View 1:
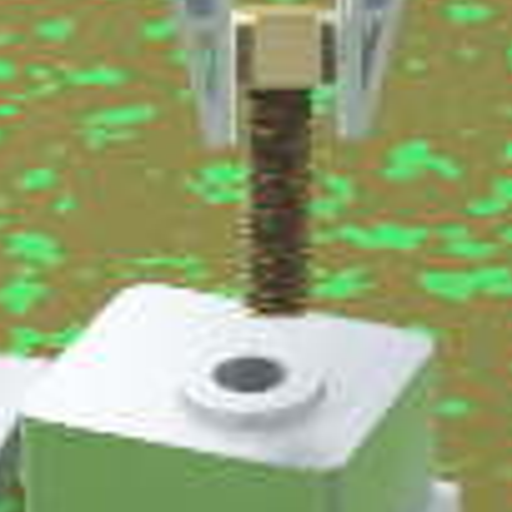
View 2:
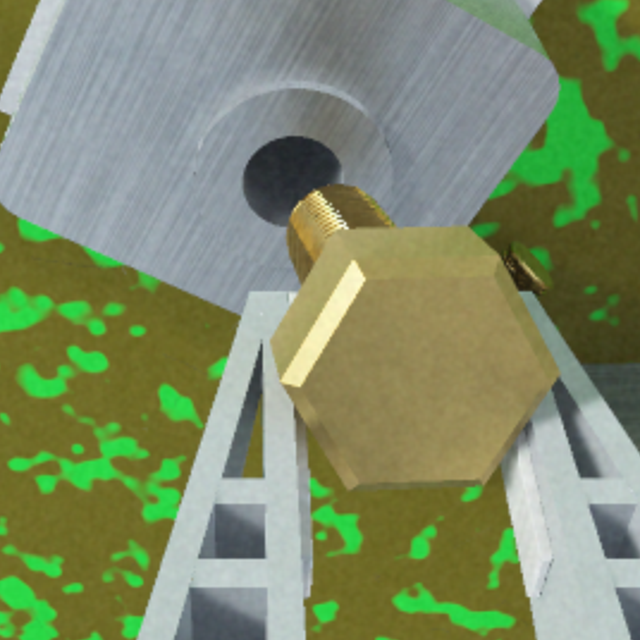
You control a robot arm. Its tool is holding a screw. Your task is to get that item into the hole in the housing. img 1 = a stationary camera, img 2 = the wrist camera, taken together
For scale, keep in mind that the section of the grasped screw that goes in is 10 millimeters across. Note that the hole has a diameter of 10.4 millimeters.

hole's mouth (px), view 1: [250, 374]
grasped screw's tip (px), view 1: [277, 313]
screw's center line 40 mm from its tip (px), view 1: [281, 21]
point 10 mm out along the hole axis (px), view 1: [248, 310]
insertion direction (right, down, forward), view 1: [0.01, 0.91, 0.41]
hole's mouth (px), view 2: [293, 183]
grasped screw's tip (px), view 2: [335, 233]
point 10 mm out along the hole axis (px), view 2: [296, 231]
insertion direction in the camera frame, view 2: [0.00, -0.61, 0.79]
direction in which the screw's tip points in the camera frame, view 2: [-0.06, -0.36, 0.93]
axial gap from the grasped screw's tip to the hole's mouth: 9.5 mm
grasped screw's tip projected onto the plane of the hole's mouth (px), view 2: [330, 187]
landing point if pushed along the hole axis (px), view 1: [278, 374]

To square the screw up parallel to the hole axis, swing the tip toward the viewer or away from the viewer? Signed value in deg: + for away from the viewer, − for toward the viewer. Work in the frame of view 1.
17

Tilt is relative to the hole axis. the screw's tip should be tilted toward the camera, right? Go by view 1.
no

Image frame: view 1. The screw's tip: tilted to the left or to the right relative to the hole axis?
left

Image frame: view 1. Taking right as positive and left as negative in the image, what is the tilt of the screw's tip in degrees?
-2°
